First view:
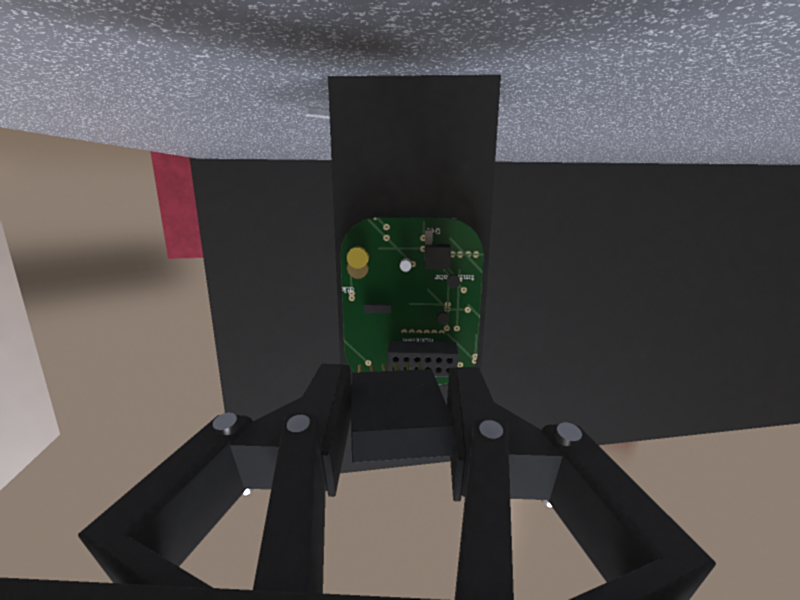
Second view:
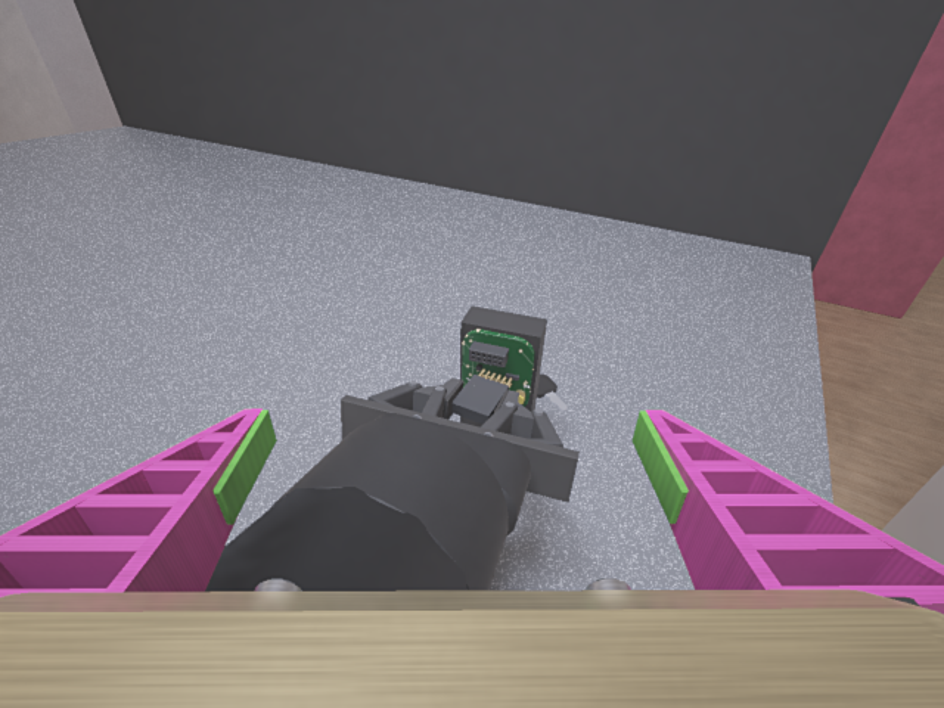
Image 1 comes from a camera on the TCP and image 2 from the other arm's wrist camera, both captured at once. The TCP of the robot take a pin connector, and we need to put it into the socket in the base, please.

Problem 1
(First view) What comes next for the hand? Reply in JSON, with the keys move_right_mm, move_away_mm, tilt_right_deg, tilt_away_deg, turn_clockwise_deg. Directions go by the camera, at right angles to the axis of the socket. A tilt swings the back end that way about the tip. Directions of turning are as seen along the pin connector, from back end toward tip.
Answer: {"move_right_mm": 10.0, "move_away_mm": 2.7, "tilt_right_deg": -9, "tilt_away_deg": 1, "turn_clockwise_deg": 0}

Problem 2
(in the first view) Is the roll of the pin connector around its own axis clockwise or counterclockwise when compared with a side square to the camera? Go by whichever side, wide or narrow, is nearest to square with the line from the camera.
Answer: Clockwise
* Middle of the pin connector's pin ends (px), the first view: [389, 370]
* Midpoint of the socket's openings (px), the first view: [422, 364]
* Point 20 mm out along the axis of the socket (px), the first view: [423, 396]
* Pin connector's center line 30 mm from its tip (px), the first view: [400, 429]
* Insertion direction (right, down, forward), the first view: [0.05, -0.29, 0.96]
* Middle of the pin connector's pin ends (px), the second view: [497, 377]
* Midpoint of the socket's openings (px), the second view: [486, 358]
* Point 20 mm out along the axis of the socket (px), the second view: [476, 378]
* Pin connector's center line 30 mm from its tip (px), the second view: [474, 408]
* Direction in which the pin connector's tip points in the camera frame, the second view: [0.45, -0.53, 0.72]
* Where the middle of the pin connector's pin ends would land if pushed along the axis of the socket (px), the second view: [501, 366]
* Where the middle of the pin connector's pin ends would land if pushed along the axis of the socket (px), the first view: [392, 354]

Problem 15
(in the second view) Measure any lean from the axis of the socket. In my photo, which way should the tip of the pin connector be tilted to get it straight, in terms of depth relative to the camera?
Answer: Away from the camera

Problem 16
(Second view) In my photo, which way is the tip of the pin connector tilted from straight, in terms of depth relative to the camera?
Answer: Toward the camera

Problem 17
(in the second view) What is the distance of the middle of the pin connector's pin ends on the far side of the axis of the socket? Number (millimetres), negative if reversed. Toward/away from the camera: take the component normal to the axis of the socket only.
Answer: +0.2
